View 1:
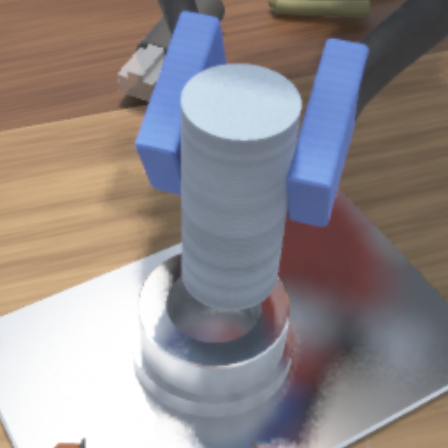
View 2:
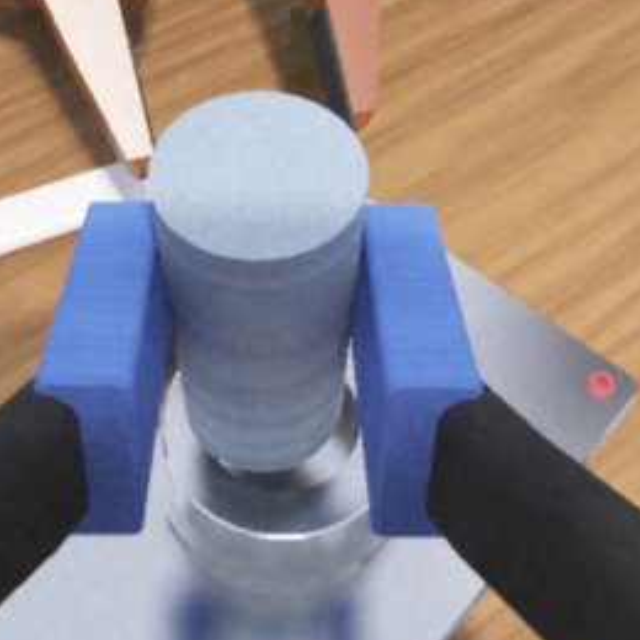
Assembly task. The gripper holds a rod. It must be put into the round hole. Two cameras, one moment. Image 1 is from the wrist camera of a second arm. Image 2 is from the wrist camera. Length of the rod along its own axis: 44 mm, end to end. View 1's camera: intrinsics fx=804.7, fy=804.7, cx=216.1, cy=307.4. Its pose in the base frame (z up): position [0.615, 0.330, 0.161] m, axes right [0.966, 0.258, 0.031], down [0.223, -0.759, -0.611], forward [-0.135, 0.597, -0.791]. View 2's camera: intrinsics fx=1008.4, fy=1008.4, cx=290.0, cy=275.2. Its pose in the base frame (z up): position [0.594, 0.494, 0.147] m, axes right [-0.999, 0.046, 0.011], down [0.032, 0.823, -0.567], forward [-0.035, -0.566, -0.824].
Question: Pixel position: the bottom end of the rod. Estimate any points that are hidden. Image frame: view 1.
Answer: (229, 272)
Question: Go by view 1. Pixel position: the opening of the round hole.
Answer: (214, 303)
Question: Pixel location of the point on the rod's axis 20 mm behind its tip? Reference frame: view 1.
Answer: (234, 203)
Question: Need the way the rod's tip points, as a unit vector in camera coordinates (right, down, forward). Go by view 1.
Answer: [-0.03, 0.61, 0.79]
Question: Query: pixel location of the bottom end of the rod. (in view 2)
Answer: (263, 398)
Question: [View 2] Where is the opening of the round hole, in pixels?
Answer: (283, 419)
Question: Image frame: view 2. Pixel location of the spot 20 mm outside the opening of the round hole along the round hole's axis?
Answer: (284, 342)
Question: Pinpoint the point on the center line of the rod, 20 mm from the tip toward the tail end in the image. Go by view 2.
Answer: (261, 312)
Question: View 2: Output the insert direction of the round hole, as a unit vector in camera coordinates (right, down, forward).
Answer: [-0.01, 0.57, 0.82]
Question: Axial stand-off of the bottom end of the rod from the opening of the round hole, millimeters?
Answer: 9.3 mm
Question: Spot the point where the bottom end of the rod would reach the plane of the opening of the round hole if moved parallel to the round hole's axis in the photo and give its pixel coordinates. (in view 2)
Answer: (264, 431)
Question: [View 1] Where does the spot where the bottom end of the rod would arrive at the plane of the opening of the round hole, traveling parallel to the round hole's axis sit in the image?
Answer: (227, 300)
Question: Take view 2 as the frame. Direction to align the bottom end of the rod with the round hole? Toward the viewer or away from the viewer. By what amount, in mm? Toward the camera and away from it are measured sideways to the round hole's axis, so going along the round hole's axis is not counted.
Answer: 1.7 mm away
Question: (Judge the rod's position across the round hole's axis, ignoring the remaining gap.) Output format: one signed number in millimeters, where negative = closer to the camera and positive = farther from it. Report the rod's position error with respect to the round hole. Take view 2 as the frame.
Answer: -1.7
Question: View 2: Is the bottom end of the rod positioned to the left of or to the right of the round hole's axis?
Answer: Left
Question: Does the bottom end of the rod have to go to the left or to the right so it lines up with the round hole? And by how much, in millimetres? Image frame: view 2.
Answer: 2.6 mm right
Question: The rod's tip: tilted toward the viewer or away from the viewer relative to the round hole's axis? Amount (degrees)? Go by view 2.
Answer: 0 deg
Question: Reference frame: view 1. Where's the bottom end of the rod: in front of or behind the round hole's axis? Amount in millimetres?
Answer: 1.0 mm behind
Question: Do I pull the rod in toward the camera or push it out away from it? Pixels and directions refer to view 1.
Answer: Pull it in toward the camera, 1.0 mm.
